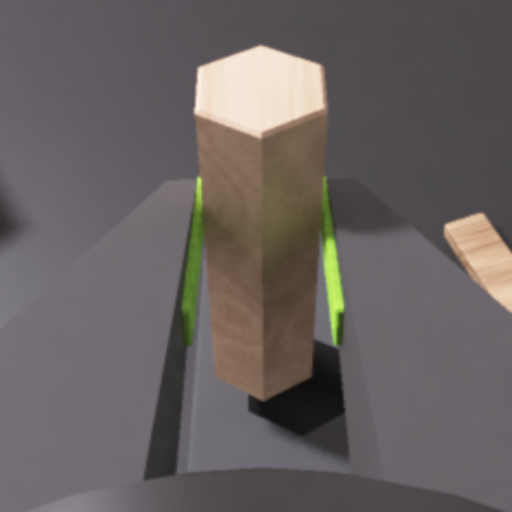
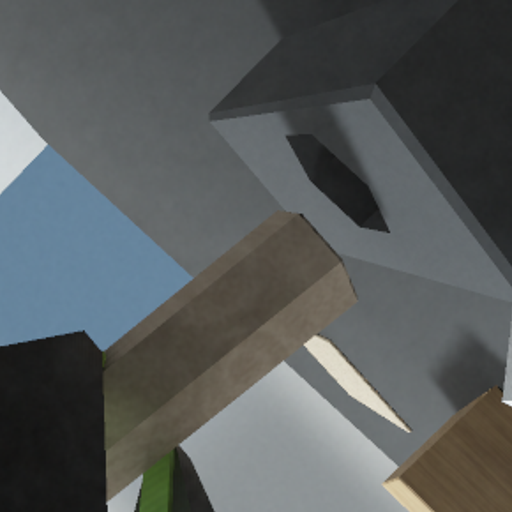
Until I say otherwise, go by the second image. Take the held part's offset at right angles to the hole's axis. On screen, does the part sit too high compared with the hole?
No
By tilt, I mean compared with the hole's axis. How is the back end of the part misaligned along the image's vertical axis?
Tilted up
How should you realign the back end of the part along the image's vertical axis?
Tilt it down
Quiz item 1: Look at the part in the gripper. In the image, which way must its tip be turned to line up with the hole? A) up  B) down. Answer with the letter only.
A
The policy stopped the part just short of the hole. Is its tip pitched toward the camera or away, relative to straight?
Its tip is pitched away from the camera.
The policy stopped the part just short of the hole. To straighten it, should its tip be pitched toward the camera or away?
Its tip should be pitched toward the camera.
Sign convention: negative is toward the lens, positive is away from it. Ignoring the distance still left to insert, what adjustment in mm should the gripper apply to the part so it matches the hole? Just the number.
-2.2
